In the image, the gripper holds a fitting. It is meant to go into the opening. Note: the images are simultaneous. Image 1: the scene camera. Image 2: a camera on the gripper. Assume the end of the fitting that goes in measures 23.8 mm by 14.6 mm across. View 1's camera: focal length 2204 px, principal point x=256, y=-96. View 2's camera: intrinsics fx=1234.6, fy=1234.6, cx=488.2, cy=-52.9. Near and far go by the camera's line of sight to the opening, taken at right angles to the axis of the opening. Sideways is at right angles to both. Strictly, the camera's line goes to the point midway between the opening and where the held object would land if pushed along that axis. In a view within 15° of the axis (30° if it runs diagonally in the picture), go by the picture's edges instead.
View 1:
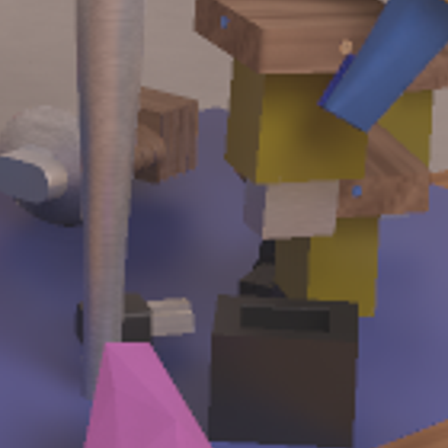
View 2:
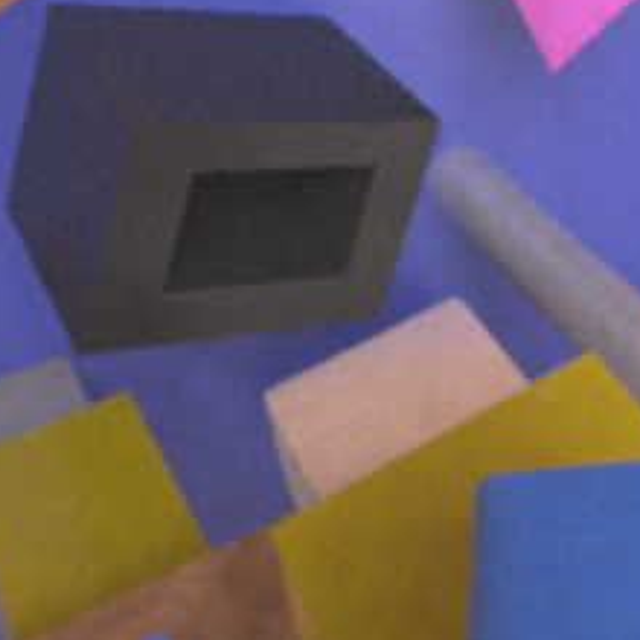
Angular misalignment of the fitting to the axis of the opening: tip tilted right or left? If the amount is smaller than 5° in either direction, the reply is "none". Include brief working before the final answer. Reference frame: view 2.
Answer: Tip at x=370, y=386
20 mm back along its center line: x=458, y=519
If it were straight, that would be at x=466, y=514
The difference has a component of 9.8 px left
At about 10.49 px/mm, that's 9.8 / 10.49 = 0.9 mm
Its back end leans asin(0.9 / 20) = 3° that way, so its tip points right
=> none
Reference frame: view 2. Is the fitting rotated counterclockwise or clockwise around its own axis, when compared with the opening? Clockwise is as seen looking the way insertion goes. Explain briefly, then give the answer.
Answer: Across its tip, its midline runs from x=277, y=434 to x=458, y=340
Matched to the opening, that would run from x=279, y=398 to x=453, y=375
So it's rolled about 26° counterclockwise
=> counterclockwise
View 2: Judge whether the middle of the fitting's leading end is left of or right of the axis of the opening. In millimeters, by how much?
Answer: 2.2 mm left
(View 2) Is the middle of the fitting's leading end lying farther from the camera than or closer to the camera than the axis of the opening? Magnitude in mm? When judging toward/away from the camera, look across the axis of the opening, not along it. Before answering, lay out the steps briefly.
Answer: View 2: tip at x=370, y=386, opening at x=275, y=229
View 1: tip at x=288, y=229, opening at x=284, y=318
Let g be the gap along the axis, d the offset away from view 2's camera, and s the offset to the right in view 2
s ≈ -2.2 mm
In view 2 it looks 20.3 mm out along the axis: 0.69 g + 0.72 d + 0.01 s = 20.3
In view 1 it looks 26.2 mm out along the axis: 0.93 g + 0.28 d - 0.26 s = 26.2
Solving: g = 26.8 mm, d = 2.6 mm
=> 2.6 mm farther
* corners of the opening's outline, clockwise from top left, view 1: x=242, y=305, x=328, y=309, x=327, y=331, x=239, y=326
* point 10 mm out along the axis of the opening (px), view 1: x=285, y=286
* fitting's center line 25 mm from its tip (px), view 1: x=295, y=149
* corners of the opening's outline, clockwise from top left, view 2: x=195, y=174, x=379, y=167, x=346, y=277, x=163, y=296
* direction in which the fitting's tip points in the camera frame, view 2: [-0.51, -0.39, 0.77]
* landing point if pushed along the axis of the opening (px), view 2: x=269, y=251
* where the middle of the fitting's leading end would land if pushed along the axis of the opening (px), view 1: x=284, y=314
